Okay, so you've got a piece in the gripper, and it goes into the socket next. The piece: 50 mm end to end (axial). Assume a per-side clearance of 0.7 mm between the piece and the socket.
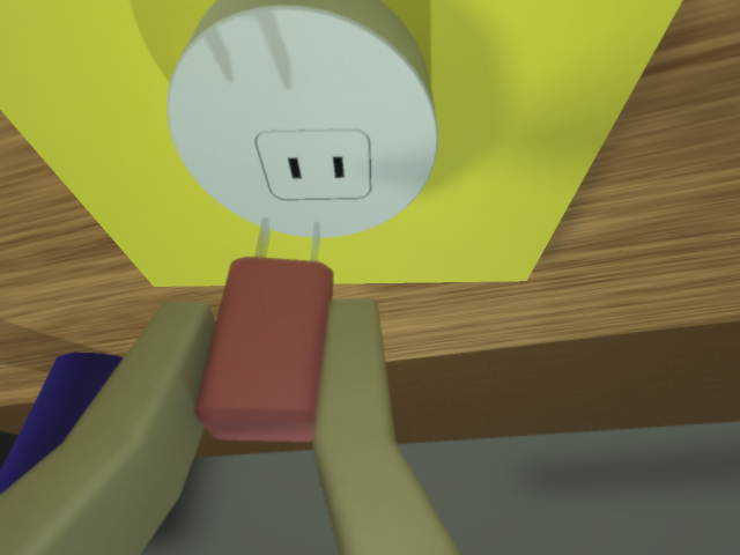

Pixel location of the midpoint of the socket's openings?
(316, 167)
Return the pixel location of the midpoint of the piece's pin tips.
(292, 227)
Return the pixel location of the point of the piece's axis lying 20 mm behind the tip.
(282, 293)
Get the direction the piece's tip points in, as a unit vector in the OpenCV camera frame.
[-0.01, -0.82, 0.57]
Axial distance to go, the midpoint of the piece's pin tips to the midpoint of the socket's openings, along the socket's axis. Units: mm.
23.0 mm
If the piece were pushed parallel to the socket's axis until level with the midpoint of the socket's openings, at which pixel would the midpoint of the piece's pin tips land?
(300, 167)
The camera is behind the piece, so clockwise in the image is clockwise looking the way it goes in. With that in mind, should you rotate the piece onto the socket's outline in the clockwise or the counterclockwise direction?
Rotate it in the counterclockwise direction.
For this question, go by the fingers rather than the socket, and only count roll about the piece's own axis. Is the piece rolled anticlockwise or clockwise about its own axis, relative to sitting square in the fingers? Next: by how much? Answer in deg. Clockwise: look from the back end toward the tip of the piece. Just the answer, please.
8 deg clockwise
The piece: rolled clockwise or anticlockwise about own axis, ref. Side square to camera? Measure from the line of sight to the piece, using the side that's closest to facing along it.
anticlockwise
